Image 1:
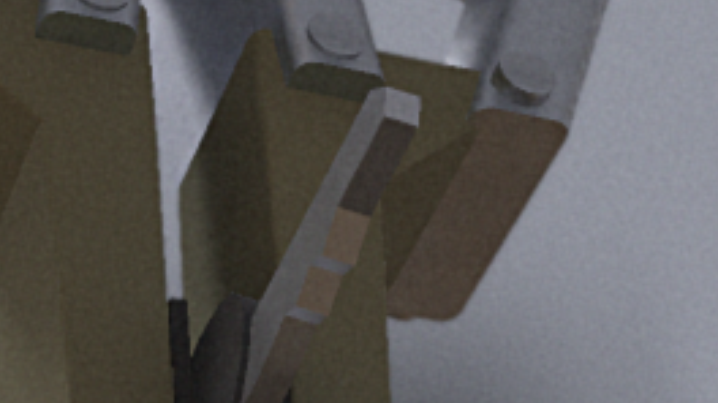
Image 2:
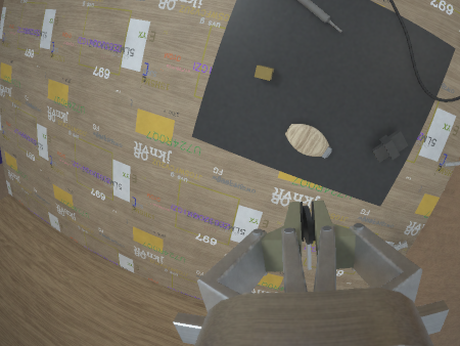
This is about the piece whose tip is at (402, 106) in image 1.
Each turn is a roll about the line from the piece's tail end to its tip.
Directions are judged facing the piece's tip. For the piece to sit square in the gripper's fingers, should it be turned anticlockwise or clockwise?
Anticlockwise
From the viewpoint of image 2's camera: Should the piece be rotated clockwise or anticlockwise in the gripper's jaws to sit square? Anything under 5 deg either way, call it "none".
Clockwise
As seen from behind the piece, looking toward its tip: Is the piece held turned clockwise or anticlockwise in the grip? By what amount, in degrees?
Anticlockwise, 10 deg
